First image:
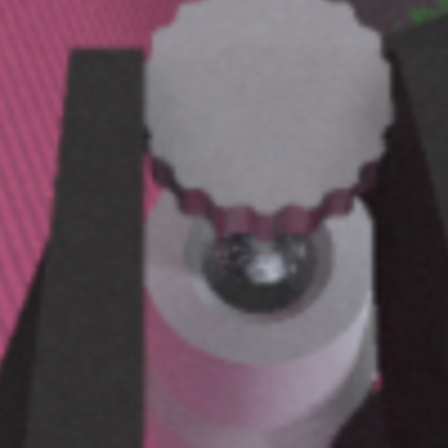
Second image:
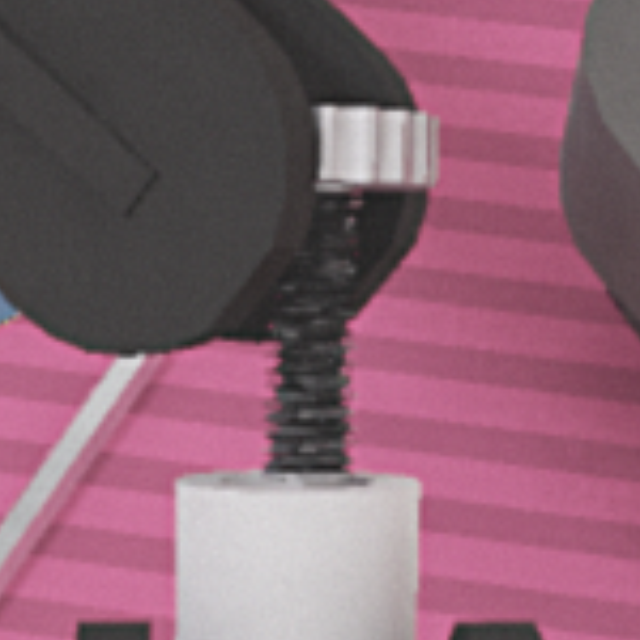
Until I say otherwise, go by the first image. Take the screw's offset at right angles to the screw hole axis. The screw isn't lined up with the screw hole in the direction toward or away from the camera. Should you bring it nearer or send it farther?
Nearer
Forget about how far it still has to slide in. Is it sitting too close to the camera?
No
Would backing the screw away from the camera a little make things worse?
Yes
